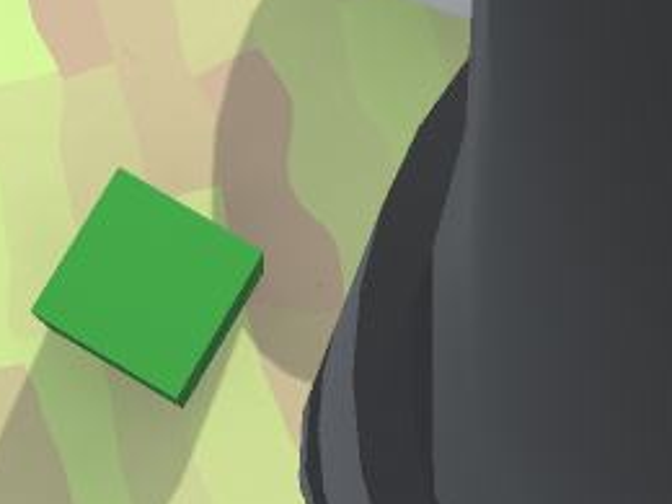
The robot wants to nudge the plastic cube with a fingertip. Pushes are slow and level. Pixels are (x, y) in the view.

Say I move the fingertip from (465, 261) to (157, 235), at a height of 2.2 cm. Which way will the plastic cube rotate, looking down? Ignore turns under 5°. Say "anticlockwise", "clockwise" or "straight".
anticlockwise
